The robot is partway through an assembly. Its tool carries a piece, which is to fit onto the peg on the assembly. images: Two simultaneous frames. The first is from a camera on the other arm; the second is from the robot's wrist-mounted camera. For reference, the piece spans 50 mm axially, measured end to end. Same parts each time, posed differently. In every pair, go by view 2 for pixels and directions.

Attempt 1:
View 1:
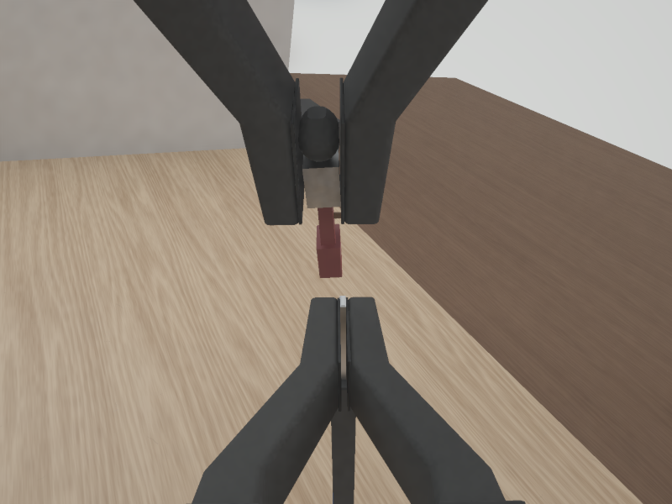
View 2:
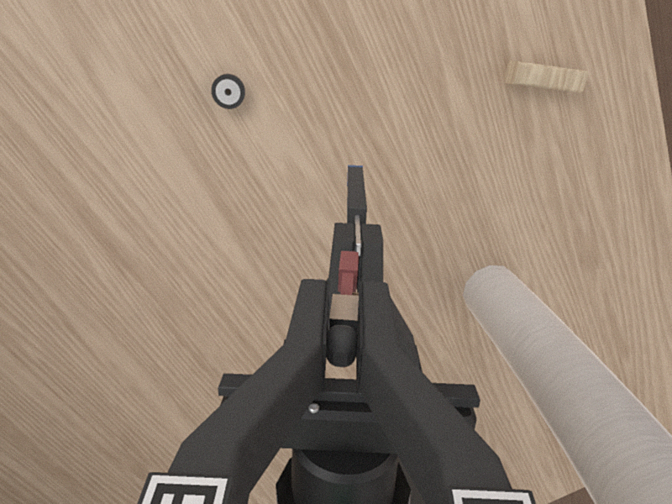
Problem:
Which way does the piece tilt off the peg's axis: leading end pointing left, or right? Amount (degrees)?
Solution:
right, 3 deg
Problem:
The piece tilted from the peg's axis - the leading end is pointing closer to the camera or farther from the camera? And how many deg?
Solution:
closer, 10 deg
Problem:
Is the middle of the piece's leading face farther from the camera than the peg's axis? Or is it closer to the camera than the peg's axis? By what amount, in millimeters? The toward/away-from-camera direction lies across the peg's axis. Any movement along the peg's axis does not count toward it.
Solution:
closer, 1 mm

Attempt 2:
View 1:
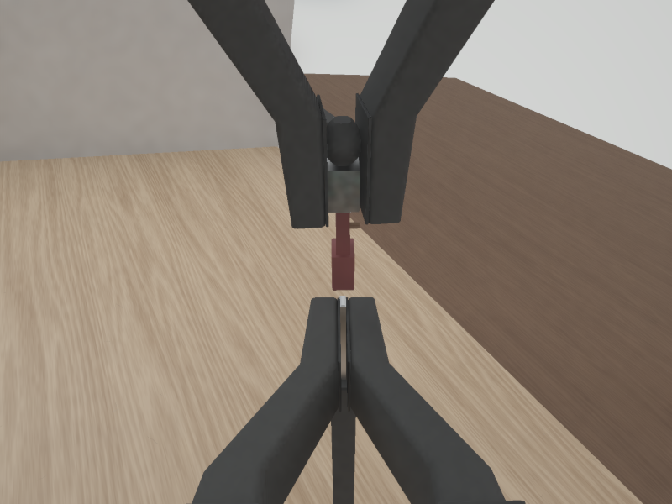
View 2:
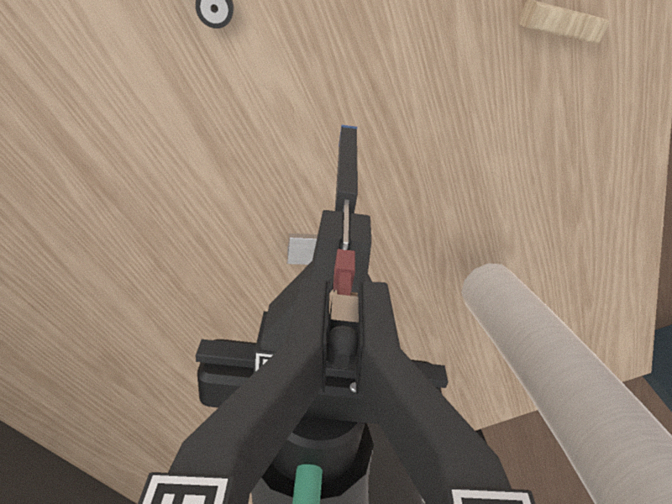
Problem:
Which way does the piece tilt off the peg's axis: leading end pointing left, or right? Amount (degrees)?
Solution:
0 deg
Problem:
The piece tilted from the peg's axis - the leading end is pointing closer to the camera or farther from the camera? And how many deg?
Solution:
0 deg
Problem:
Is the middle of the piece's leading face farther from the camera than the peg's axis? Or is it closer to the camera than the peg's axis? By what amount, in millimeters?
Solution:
0 mm

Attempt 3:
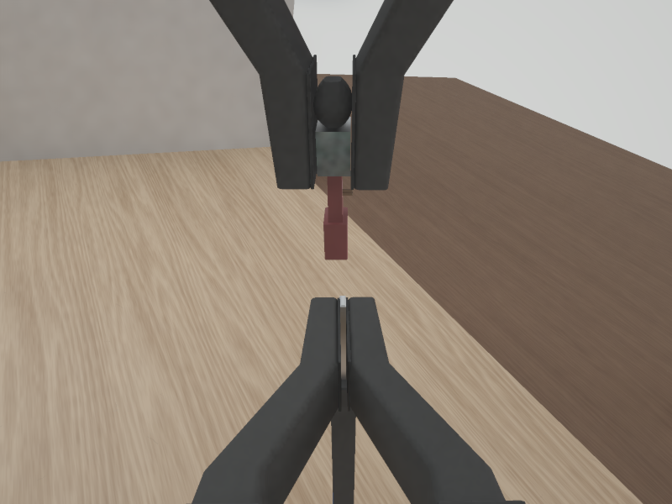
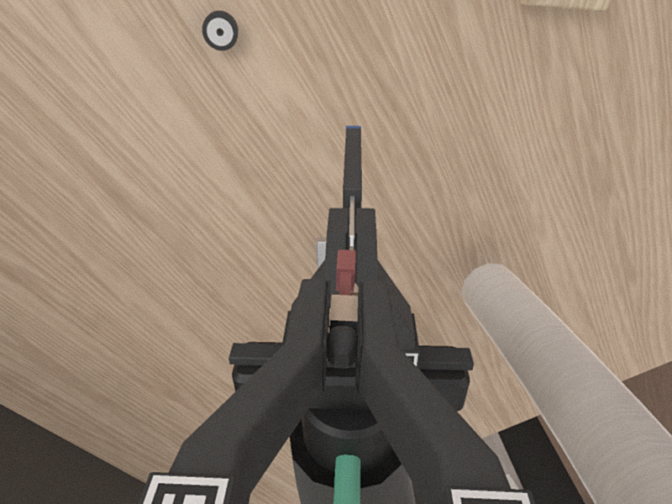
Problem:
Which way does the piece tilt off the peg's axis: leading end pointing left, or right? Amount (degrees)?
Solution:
right, 1 deg
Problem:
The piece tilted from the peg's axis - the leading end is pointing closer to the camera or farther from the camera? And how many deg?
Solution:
0 deg
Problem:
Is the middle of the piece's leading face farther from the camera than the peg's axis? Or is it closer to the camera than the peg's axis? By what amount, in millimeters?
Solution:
closer, 3 mm
